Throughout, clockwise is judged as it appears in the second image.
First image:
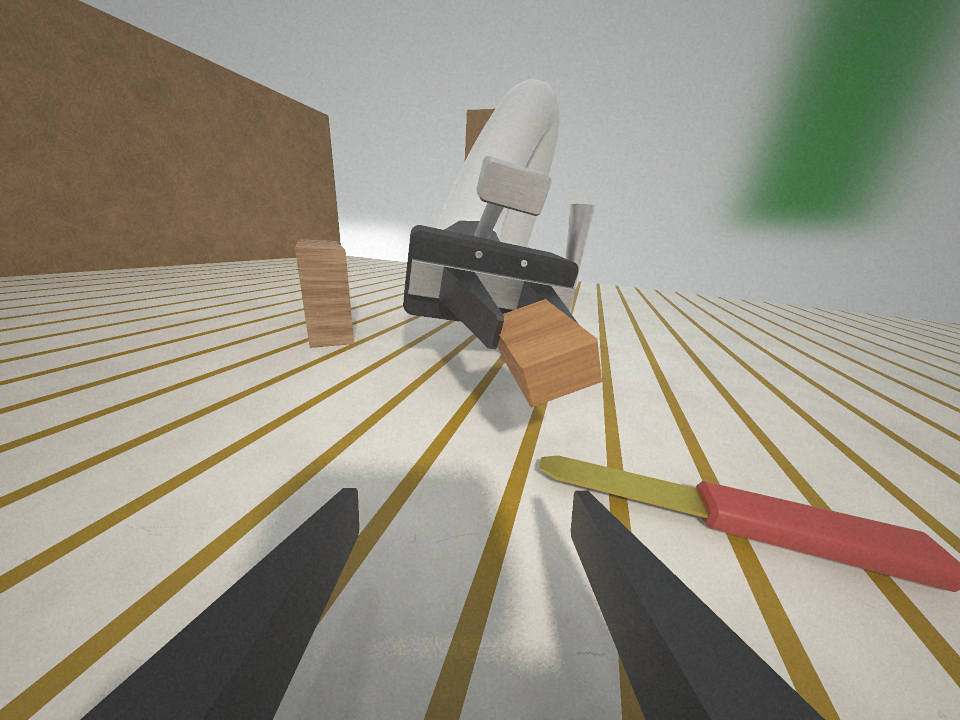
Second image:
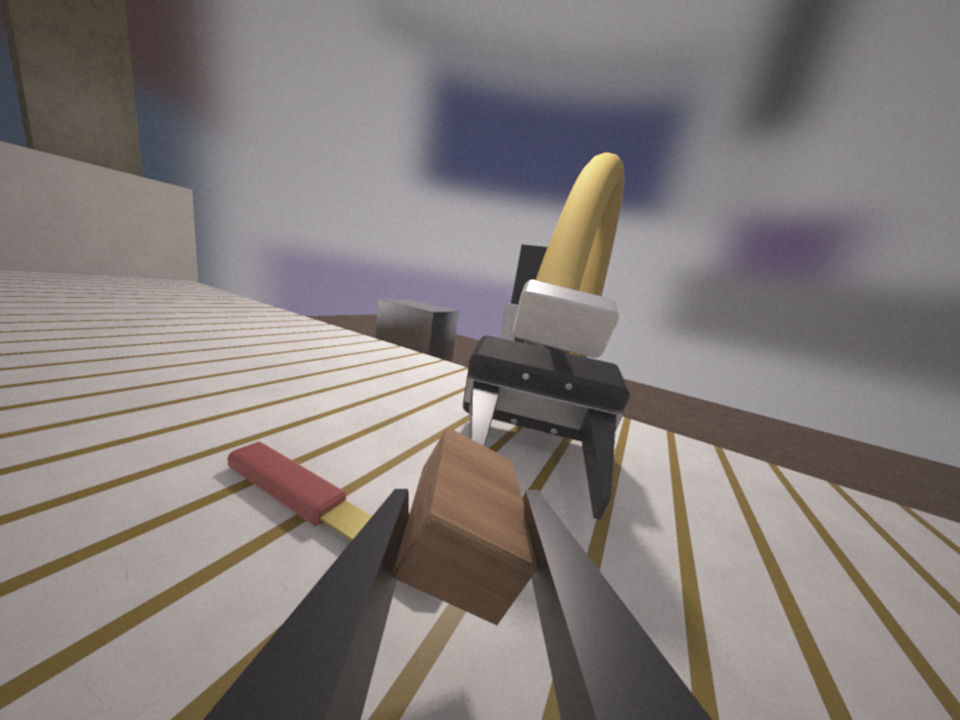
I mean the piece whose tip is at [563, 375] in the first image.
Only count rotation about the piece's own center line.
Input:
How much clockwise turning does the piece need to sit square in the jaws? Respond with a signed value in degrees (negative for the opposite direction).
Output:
-29
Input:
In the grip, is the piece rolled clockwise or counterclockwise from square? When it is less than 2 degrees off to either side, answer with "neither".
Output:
clockwise
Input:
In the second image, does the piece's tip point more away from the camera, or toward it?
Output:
away
